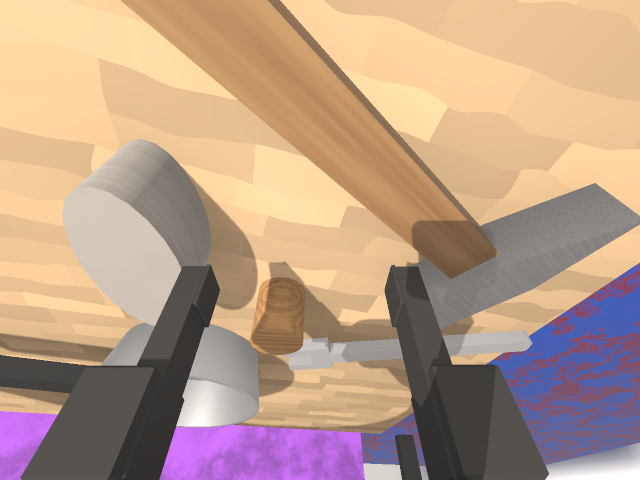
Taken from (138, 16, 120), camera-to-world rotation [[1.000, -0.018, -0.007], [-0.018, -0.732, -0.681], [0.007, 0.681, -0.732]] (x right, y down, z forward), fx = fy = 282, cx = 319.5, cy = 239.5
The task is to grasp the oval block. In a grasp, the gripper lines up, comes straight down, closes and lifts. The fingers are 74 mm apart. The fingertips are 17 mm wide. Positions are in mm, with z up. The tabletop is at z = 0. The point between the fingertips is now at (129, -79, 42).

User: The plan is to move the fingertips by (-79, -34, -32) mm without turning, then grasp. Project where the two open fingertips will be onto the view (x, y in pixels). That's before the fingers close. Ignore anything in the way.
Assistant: (114, 274) and (238, 274)

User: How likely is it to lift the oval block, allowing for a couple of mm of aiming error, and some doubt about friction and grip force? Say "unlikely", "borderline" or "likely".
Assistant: likely

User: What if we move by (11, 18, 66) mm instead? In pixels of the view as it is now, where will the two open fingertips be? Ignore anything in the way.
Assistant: (163, 463) and (505, 461)

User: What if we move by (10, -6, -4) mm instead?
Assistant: (242, 278) and (404, 279)
